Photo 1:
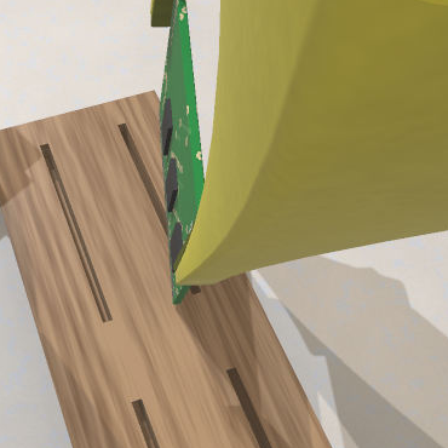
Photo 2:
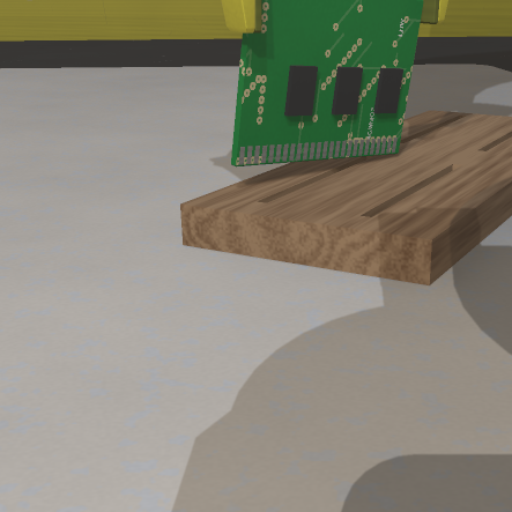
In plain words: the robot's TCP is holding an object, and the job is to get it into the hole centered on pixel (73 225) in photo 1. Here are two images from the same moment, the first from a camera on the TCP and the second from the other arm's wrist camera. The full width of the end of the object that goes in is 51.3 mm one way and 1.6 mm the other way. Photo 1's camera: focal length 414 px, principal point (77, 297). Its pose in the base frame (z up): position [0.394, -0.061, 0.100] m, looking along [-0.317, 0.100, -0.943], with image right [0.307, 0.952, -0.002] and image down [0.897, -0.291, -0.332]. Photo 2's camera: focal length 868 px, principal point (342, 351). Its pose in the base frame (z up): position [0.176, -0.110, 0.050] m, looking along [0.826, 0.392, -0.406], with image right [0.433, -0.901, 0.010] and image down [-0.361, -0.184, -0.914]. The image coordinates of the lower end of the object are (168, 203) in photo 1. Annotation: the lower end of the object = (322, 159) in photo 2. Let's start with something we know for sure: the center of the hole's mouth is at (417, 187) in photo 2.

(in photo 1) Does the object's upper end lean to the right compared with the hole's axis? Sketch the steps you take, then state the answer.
Leading end at (168, 203)
30 mm back along its center line: (187, 123)
If it were straight, that would be at (203, 110)
The difference has a component of 13.5 px to the left
At about 5.71 px/mm, that's 13.5 / 5.71 = 2.4 mm
Its upper end leans asin(2.4 / 30) = 5° that way, so its leading end points to the right
So: no
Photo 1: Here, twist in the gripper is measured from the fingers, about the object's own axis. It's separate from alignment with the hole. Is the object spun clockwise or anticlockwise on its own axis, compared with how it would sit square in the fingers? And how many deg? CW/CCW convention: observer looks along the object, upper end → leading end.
0°
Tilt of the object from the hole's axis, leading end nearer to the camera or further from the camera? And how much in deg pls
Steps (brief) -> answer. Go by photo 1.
If it were straight, the object would be seen about 34° from end-on
It's seen about 28° from end-on
Its upper end leans 34 - 28 = 6° nearer to the camera, so its leading end points further from the camera
So: further, 6°
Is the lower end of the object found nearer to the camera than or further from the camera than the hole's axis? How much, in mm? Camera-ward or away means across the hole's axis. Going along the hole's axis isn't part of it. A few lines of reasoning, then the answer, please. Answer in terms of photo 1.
Photo 1: leading end at (168, 203), hole at (73, 225)
Photo 2: leading end at (322, 159), hole at (417, 187)
Let g be the gap along the axis, d the offset away from photo 1's camera, and s the offset to the right in photo 1
s ≈ 22.1 mm
In photo 1 it looks 5.0 mm out along the axis: 0.49 g + 0.85 d - 0.19 s = 5.0
In photo 2 it looks 5.5 mm out along the axis: 0.97 g - 0.15 d + 0.17 s = 5.5
Solving: g = 3.2 mm, d = 9.0 mm
So: further, 9.0 mm
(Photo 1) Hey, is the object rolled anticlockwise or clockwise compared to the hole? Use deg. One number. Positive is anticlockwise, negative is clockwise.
-17
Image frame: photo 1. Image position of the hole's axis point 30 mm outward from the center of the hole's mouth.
(71, 144)
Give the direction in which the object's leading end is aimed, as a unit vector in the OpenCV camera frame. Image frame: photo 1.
[0.10, 0.25, 0.96]
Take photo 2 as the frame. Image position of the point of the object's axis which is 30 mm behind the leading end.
(341, 14)
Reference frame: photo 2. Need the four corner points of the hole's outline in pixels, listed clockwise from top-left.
(360, 215), (452, 163), (462, 165), (371, 217)
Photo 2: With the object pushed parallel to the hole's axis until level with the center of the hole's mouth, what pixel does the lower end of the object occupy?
(322, 173)
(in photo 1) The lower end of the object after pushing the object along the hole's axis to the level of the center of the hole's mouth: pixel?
(165, 209)
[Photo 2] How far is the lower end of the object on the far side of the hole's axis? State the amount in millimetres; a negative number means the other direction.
12.2
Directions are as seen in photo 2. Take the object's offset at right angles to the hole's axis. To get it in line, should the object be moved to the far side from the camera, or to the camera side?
To the camera side, 12.2 mm.
